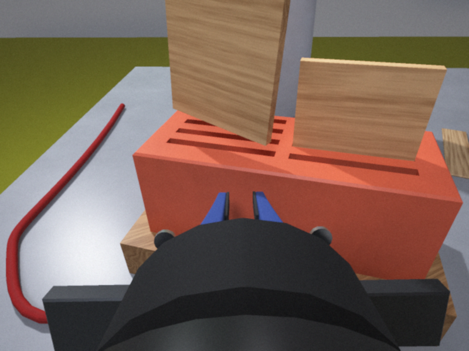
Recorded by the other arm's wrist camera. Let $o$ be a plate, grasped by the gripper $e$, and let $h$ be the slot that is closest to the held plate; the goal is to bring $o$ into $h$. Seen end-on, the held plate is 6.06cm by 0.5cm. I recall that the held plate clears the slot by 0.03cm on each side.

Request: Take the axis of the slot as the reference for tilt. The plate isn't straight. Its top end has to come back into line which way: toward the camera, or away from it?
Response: away
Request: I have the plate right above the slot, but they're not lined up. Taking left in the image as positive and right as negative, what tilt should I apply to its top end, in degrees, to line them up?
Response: 3.9°
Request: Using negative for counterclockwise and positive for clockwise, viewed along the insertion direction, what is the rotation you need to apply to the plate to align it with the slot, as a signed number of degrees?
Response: -19.5°
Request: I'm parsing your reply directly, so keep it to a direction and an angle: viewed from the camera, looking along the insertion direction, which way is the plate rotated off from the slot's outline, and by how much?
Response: clockwise 19.5°
